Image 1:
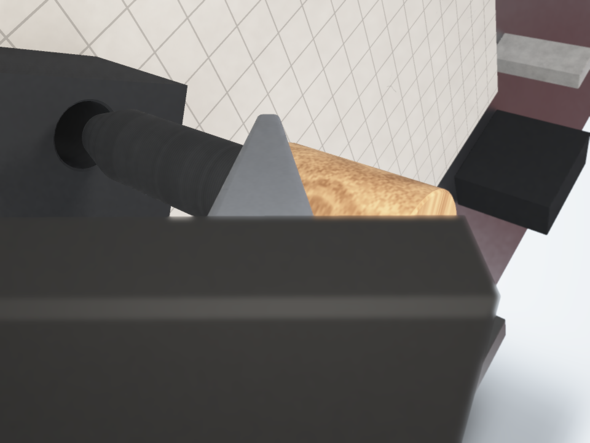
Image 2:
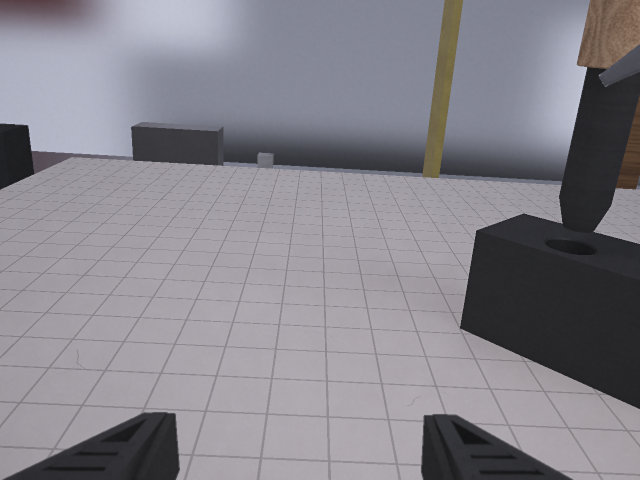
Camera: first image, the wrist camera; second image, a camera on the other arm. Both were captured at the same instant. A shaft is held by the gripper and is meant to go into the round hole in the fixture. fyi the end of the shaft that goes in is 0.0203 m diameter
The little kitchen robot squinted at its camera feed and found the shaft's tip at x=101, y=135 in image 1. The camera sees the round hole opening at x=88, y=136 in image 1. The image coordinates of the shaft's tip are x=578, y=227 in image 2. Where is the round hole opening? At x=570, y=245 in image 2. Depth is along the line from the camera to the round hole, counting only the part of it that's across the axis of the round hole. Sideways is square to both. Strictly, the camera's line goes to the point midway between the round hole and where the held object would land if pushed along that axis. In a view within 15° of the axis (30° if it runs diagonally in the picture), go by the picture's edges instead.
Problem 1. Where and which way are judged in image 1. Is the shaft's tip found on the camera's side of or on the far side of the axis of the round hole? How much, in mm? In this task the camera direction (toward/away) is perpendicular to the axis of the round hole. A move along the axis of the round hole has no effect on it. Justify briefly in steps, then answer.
Image 1: tip at x=101, y=135, round hole at x=88, y=136
Image 2: tip at x=578, y=227, round hole at x=570, y=245
Let g be the gap along the axis, d the offset away from image 1's camera, and s the offset downward in image 1
s ≈ -1.7 mm
In image 1 it looks 3.2 mm out along the axis: 0.6 g + 0.8 d + 0.01 s = 3.2
In image 2 it looks 8.3 mm out along the axis: 0.96 g + 0.19 d + 0.22 s = 8.3
Solving: g = 9.7 mm, d = -3.2 mm
Final answer: Camera's side, 3.2 mm
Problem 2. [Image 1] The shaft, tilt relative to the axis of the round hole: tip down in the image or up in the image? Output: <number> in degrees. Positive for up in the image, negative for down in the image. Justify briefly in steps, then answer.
Tip at x=101, y=135
30 mm back along its center line: x=170, y=162
If it were straight, that would be at x=171, y=165
The difference has a component of 2.6 px up in the image
At about 3.88 px/mm, that's 2.6 / 3.88 = 0.7 mm
Its tail end leans asin(0.7 / 30) = 1° that way, so its tip points down in the image
Final answer: -1
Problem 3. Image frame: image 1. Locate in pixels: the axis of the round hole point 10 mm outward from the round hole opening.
x=108, y=145
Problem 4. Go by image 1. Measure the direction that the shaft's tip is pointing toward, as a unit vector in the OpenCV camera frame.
[-0.78, -0.31, 0.55]
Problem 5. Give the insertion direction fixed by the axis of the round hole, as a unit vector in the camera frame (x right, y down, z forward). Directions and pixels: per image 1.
[-0.78, -0.34, 0.53]
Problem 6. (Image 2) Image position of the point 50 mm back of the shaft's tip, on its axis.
x=606, y=109
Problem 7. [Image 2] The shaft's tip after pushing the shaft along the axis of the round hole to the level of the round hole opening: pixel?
x=573, y=248
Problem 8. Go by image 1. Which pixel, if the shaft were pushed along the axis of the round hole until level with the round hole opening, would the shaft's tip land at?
x=81, y=126
